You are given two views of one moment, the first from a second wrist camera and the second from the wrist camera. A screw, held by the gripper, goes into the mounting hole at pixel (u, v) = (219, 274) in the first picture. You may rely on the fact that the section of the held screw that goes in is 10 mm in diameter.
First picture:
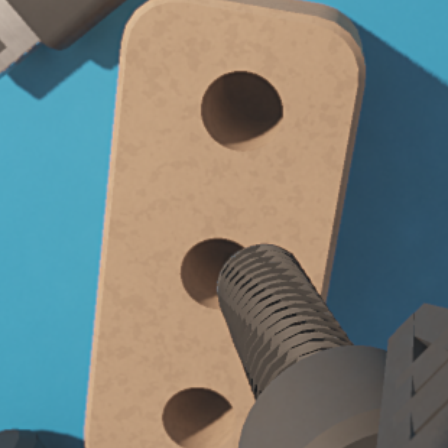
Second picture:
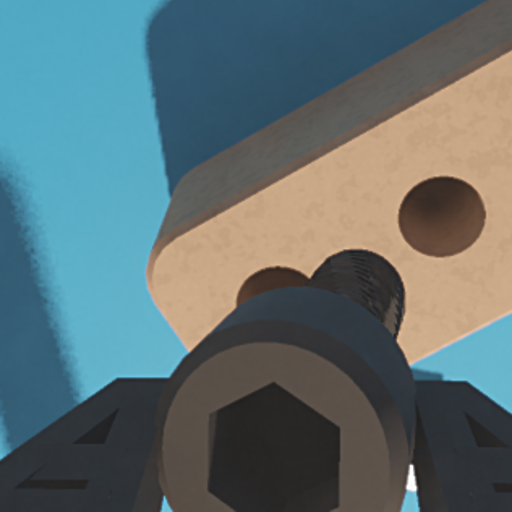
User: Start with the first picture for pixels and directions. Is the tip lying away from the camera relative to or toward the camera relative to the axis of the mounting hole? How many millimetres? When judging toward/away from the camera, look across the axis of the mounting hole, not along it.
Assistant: Toward, 10.9 mm
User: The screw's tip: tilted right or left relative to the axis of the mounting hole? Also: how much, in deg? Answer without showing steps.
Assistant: Left, 18 degrees
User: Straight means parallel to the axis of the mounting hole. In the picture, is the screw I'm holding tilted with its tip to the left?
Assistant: Yes
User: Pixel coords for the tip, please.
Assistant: [259, 282]
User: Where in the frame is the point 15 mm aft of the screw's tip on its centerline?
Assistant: [293, 351]
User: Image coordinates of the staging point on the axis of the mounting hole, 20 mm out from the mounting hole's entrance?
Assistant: [190, 349]
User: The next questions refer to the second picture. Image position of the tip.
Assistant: [358, 295]
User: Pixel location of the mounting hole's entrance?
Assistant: [441, 217]
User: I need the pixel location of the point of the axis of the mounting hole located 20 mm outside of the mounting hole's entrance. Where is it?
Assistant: [475, 297]
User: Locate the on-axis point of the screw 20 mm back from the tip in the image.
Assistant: [324, 361]
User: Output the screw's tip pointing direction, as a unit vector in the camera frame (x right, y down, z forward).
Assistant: [0.21, 0.01, 0.98]
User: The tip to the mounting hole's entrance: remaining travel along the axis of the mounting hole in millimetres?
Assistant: 20.6 mm
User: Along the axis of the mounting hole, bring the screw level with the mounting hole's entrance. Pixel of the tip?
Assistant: [346, 212]
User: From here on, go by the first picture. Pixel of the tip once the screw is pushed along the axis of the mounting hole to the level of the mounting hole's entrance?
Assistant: [276, 216]
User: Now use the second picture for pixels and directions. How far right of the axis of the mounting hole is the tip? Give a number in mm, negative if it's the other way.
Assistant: -11.4
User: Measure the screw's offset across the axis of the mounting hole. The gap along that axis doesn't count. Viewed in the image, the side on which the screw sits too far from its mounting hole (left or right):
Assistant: Left
